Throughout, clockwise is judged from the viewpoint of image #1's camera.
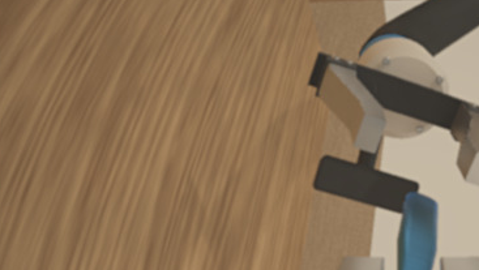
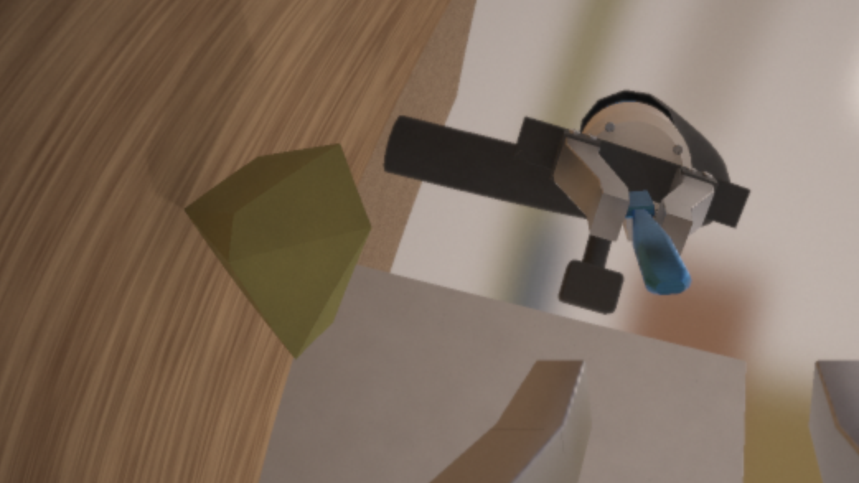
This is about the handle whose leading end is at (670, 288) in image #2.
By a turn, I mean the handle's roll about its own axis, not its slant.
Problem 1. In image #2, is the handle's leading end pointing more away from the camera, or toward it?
toward

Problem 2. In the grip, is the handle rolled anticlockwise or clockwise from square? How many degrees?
clockwise, 22°

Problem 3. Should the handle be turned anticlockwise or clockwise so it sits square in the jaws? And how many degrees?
anticlockwise, 22°
